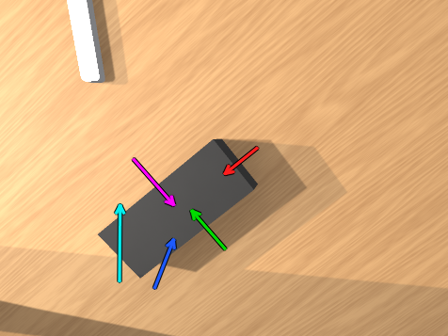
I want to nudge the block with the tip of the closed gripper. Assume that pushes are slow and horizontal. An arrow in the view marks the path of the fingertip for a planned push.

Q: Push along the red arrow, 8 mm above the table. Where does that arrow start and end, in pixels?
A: From [257, 148] to [225, 173]

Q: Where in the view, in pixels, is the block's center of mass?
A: [181, 208]

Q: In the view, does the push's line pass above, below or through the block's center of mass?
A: Through it

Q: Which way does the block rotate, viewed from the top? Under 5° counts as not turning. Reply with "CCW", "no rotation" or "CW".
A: no rotation
